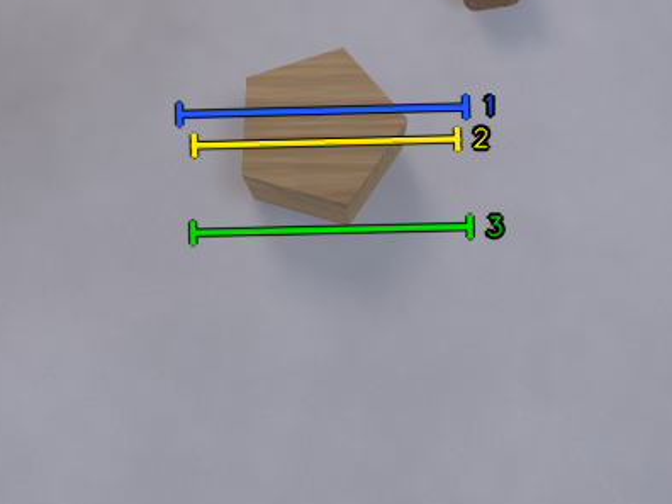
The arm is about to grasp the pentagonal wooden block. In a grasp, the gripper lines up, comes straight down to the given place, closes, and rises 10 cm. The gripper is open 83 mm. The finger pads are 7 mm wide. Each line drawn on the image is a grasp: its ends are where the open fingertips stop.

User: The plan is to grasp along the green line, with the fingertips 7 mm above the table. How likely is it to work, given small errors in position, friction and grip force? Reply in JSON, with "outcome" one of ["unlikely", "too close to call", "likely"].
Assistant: {"outcome": "unlikely"}
